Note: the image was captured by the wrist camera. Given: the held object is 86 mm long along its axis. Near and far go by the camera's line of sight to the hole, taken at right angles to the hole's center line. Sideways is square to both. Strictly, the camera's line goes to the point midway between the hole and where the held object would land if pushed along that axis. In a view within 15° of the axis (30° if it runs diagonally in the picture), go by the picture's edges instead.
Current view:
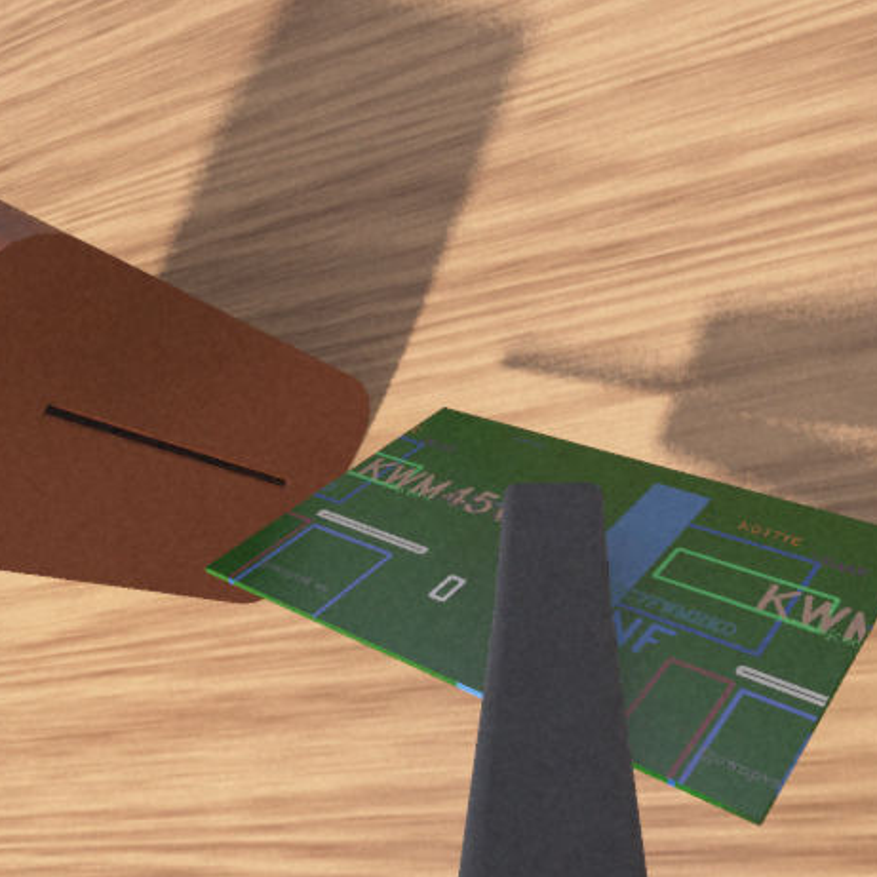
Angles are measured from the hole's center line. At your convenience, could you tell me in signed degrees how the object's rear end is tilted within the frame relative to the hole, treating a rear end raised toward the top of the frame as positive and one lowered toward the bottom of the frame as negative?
+7°
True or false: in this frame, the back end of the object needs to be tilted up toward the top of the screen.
False
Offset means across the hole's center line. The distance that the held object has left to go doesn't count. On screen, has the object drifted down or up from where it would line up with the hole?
Up
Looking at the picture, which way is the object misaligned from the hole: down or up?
Up
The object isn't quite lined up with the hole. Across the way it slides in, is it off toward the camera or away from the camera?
away
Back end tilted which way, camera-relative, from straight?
Toward the camera.
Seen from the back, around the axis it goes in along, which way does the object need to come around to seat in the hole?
Clockwise
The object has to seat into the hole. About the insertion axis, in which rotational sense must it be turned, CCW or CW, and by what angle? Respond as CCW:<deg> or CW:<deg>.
CW:43
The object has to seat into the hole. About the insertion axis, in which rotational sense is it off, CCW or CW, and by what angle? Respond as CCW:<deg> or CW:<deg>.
CCW:43
